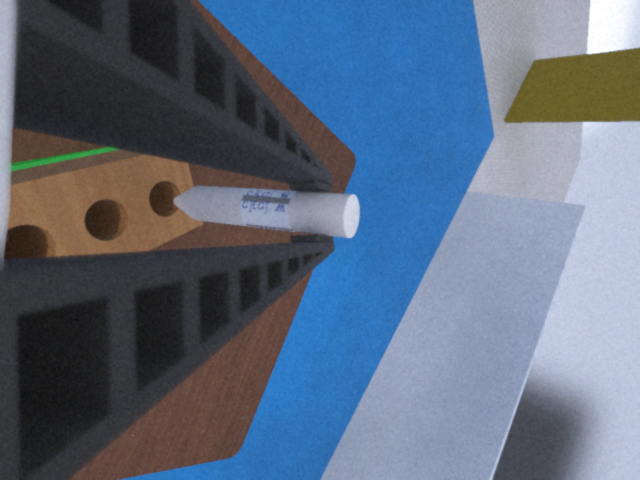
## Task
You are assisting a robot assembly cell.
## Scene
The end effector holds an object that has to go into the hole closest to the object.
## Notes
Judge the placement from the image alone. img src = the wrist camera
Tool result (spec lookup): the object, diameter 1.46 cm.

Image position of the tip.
(176, 201)
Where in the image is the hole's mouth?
(165, 198)
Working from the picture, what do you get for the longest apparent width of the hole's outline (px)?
36
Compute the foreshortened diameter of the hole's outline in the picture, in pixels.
32
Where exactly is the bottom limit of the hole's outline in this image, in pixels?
(164, 216)
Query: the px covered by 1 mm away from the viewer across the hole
2.0
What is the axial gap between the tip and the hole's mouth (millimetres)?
7
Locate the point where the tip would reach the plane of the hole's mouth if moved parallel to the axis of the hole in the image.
(166, 200)
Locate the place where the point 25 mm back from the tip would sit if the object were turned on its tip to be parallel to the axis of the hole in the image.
(218, 205)
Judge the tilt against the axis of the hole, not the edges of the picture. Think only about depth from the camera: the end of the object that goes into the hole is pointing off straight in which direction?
Toward the camera
